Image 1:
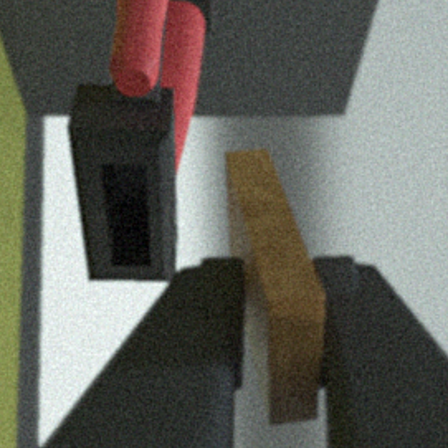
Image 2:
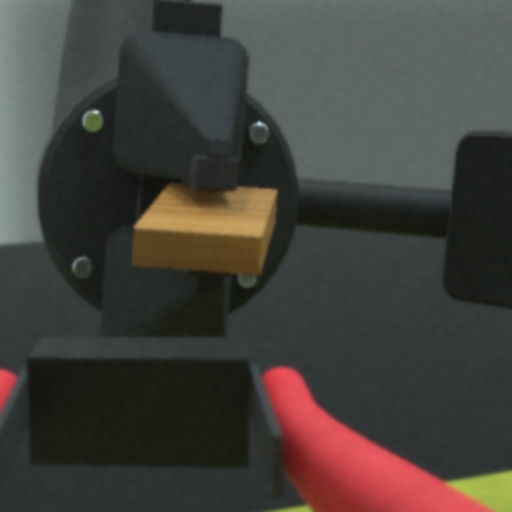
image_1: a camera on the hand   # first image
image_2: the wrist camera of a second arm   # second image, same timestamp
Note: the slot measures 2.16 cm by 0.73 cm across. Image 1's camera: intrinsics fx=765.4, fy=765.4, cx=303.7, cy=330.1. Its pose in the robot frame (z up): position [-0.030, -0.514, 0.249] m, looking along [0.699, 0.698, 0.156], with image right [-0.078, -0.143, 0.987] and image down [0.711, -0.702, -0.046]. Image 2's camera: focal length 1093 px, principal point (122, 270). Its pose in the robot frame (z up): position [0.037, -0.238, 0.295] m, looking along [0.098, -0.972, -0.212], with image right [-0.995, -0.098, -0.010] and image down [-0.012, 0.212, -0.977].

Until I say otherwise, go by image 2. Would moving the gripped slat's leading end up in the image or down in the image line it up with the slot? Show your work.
Tip at (196, 251), slot at (146, 381)
Gap along the axis ≈ 7.6 mm
Pushed straight in, it lands at (194, 257)
Its miss has a component of 125.0 px up in the image
Scale that way ≈ 6.19 px/mm
Offset = 125.0 / 6.19 = 20.2 mm
=> Down
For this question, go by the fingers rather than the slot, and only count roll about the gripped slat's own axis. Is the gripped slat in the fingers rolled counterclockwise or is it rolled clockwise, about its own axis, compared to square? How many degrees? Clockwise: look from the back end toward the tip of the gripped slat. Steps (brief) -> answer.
Across its tip, its midline runs from (133, 246) to (260, 256)
Square in the fingers, that would run from (133, 245) to (260, 256)
So it's rolled about 1° clockwise
=> Clockwise, 1°
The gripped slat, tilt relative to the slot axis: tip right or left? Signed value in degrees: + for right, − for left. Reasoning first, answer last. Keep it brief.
Tip at (196, 251)
30 mm back along its center line: (217, 211)
If it were straight, that would be at (201, 229)
The difference has a component of 16.1 px right
At about 5.28 px/mm, that's 16.1 / 5.28 = 3.0 mm
Its back end leans asin(3.0 / 30) = 6° that way, so its tip points left
=> -6
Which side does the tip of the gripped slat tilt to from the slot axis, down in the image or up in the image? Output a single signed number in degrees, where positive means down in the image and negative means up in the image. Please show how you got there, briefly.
Tip at (196, 251)
30 mm back along its center line: (217, 211)
If it were straight, that would be at (201, 229)
The difference has a component of 18.8 px up in the image
At about 5.24 px/mm, that's 18.8 / 5.24 = 3.6 mm
Its back end leans asin(3.6 / 30) = 7° that way, so its tip points down in the image
=> 7
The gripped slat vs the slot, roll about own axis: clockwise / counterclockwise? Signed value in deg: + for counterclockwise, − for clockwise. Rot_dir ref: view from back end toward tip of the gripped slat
3
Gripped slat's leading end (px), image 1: (247, 209)
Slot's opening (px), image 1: (127, 218)
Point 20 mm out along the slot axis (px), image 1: (117, 296)
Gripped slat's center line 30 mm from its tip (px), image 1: (282, 324)
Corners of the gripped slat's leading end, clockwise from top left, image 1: (224, 151), (267, 147), (268, 261), (230, 265)
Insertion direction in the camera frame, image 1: [-0.08, -0.70, 0.71]
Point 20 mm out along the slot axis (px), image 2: (154, 353)
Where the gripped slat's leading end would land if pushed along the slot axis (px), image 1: (246, 183)
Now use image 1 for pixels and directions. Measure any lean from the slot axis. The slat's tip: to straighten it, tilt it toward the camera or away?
Toward, by 6°.
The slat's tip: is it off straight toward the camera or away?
Away, by 6°.
